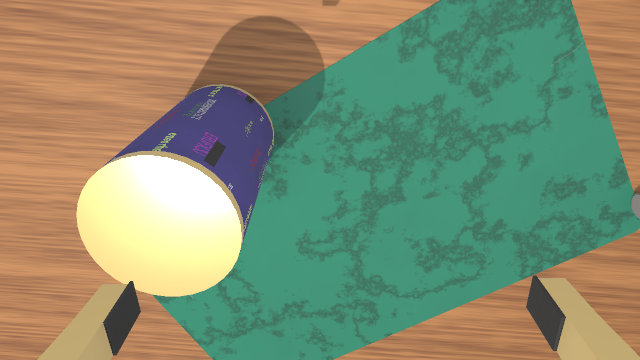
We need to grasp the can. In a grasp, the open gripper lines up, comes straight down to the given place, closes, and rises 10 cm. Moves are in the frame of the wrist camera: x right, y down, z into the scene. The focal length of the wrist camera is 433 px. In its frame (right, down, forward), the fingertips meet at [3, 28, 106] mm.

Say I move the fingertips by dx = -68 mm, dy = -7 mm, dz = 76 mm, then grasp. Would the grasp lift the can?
Yes.

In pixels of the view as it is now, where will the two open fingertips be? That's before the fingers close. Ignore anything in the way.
[50, 231] and [277, 227]
